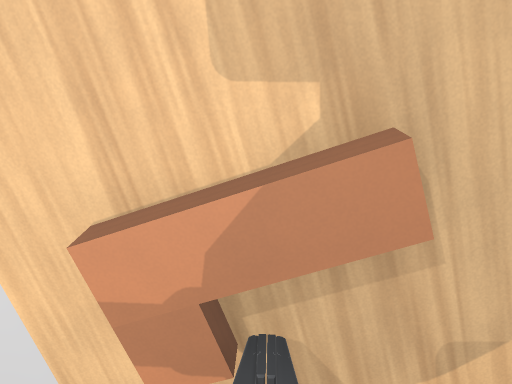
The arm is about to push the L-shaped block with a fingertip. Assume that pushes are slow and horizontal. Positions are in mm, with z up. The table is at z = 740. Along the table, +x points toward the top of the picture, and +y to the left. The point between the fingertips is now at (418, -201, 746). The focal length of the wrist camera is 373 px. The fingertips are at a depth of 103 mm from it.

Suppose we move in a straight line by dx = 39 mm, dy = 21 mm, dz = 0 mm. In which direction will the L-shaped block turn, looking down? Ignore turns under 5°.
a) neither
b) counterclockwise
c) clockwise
c

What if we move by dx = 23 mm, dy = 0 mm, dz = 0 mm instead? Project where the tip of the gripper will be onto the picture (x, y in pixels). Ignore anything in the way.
(267, 275)
